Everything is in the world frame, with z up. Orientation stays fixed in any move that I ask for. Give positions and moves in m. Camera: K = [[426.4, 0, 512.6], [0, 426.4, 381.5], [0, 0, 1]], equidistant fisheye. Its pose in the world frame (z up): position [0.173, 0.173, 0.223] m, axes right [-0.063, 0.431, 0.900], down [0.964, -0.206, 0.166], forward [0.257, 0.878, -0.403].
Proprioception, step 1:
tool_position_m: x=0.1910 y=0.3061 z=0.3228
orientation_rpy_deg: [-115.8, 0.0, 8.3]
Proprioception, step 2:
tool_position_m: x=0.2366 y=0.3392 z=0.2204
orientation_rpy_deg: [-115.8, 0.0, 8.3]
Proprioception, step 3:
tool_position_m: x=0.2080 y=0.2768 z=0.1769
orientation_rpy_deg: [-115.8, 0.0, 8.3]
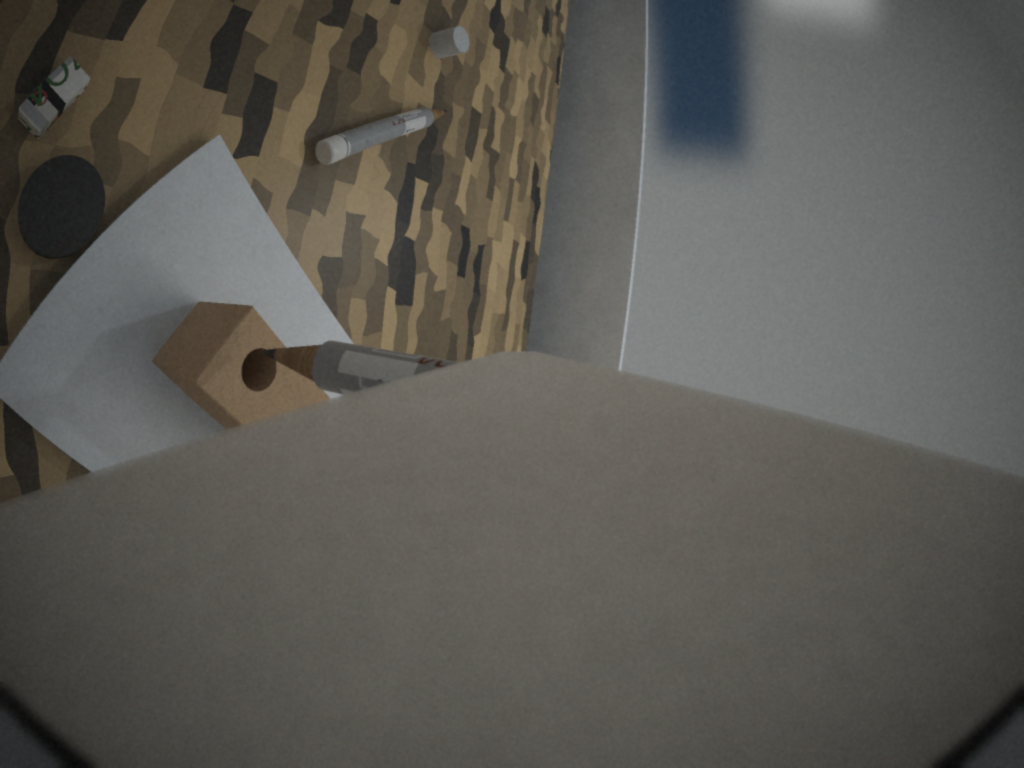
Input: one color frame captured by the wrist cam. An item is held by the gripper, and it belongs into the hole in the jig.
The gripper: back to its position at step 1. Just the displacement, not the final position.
x=-0.0170 y=0.0293 z=0.1459
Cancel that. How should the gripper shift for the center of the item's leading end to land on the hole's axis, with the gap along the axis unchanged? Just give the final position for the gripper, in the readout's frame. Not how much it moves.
x=0.2172 y=0.2801 z=0.1769
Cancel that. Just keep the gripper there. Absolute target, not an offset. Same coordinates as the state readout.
x=0.2080 y=0.2768 z=0.1769
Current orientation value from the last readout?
[-115.8, 0.0, 8.3]
